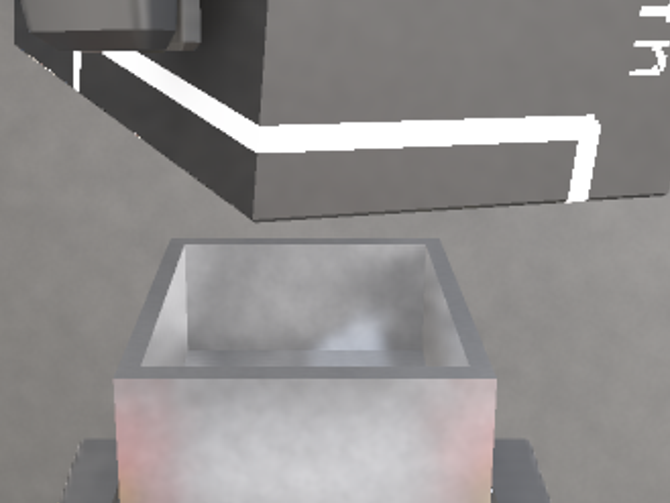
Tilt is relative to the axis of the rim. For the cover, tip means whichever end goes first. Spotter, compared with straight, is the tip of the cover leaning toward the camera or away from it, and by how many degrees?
Away from the camera, 6°
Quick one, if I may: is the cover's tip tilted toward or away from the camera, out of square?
Away
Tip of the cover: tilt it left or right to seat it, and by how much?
Right by 5°
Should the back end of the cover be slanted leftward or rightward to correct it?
It should be slanted leftward.
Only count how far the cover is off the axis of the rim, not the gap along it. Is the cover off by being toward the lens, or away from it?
Toward the lens, 3.0 mm.
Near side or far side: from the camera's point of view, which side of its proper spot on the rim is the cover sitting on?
Near side
